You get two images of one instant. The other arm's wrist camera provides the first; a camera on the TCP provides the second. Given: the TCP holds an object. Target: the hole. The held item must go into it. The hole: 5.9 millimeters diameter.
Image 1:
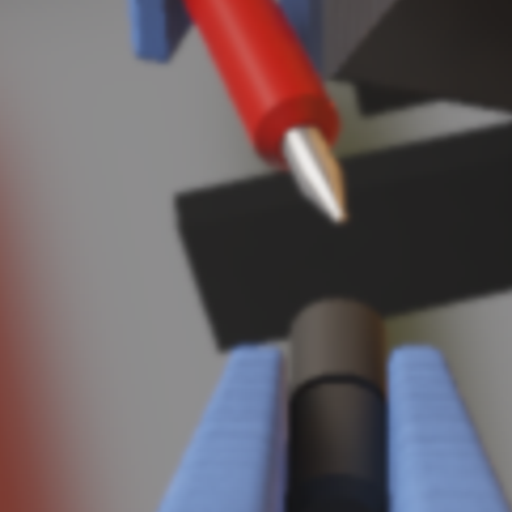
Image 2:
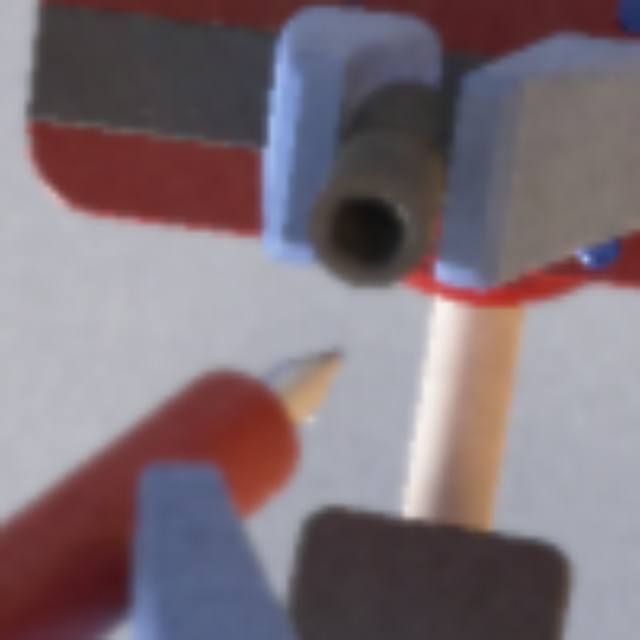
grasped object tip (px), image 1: (341, 220)
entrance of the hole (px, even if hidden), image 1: (338, 335)
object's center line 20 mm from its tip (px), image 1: (283, 105)
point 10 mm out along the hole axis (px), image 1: (339, 269)
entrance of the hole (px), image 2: (368, 231)
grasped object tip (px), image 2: (339, 353)
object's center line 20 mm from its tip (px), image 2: (201, 463)
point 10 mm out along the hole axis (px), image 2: (348, 282)
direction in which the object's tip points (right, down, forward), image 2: [0.54, -0.43, 0.72]
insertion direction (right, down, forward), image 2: [0.23, -0.48, 0.84]
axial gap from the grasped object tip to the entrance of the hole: 12 mm
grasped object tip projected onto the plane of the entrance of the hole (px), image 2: (363, 291)
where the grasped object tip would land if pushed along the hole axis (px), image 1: (340, 298)
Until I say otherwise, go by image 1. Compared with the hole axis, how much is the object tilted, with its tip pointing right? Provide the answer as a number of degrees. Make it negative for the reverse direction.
19
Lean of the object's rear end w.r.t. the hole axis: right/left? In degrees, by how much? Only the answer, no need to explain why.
19 degrees left
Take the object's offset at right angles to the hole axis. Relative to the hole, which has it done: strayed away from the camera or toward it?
toward
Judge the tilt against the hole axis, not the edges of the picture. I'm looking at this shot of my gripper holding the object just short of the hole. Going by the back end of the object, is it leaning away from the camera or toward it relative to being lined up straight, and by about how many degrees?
Toward the camera, 2°
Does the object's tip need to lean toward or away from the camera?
It needs to lean toward the camera.
